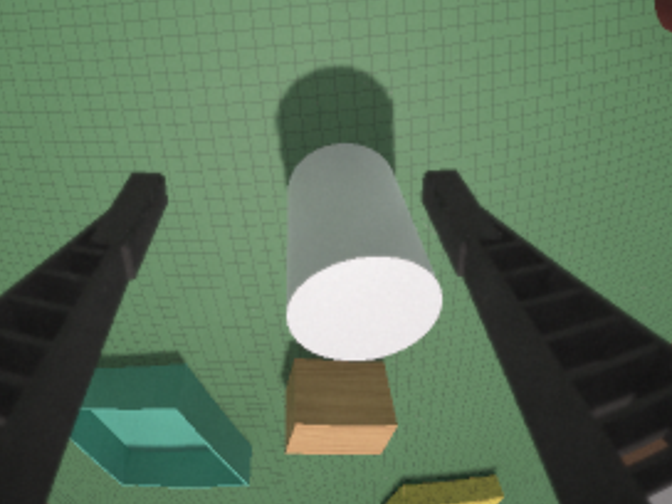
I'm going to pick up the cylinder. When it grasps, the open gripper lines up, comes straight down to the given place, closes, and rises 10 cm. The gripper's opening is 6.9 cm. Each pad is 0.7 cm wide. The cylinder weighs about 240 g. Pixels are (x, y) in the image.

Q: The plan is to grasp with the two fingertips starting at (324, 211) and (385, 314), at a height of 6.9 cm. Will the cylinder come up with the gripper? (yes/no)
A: yes
